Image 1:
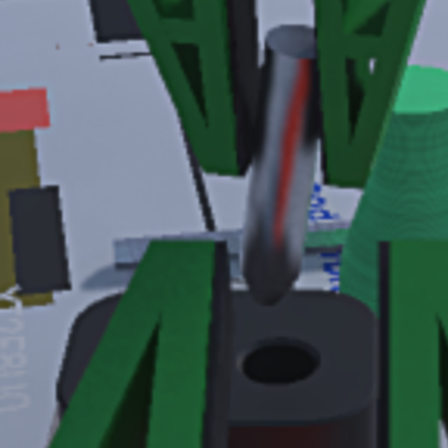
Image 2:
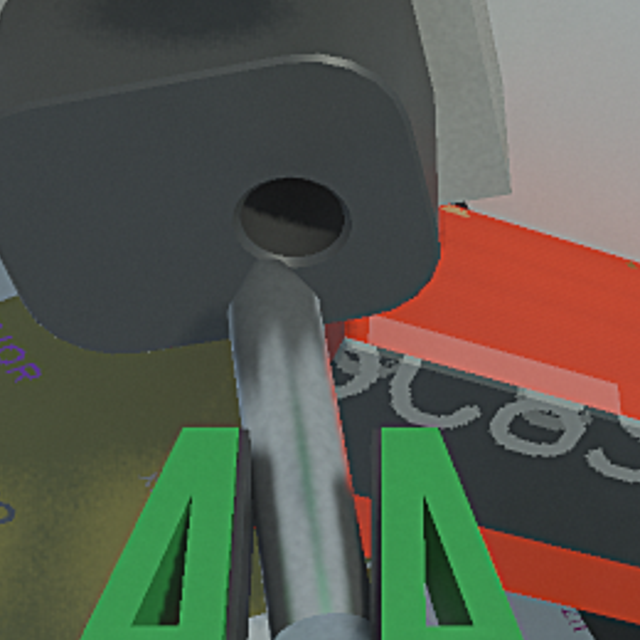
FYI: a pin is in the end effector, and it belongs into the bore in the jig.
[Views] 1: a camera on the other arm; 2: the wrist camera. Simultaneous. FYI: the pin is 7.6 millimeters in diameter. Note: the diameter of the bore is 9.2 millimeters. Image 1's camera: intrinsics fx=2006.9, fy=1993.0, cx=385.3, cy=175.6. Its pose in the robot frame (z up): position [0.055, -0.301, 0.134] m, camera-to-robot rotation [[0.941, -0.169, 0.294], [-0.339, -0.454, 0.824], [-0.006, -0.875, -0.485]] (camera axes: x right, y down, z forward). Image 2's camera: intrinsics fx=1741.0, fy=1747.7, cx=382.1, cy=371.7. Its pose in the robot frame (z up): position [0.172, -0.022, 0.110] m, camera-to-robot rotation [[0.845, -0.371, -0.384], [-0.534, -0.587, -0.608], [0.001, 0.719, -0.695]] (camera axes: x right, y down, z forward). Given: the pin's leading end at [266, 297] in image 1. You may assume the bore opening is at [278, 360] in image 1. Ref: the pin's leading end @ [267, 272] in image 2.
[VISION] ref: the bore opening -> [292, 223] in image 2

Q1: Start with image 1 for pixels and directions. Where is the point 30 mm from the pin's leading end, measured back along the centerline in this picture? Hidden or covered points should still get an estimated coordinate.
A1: [292, 90]
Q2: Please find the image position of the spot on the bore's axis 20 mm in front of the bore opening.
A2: [273, 221]
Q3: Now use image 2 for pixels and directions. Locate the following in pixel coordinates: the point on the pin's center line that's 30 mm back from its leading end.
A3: [313, 566]
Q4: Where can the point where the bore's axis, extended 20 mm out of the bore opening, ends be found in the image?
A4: [283, 389]
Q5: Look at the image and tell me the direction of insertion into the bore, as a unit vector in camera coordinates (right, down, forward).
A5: [0.00, -0.72, 0.69]
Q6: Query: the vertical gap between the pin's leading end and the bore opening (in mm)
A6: 8 mm
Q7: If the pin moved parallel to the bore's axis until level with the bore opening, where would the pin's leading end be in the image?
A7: [271, 209]
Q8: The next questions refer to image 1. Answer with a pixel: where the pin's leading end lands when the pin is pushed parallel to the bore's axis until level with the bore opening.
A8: [268, 351]
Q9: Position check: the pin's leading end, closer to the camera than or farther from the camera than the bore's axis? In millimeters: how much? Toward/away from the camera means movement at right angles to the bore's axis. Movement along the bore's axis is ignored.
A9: farther, 2 mm
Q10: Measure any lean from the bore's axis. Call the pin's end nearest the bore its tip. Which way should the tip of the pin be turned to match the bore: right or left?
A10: Right
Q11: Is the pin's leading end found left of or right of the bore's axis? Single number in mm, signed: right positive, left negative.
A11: -1
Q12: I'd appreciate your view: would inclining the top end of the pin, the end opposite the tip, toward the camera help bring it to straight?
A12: No
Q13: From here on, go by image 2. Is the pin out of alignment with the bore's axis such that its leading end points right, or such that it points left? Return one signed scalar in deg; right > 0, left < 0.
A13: -9.1
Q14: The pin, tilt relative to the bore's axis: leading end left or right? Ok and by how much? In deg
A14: left, 9.1 degrees
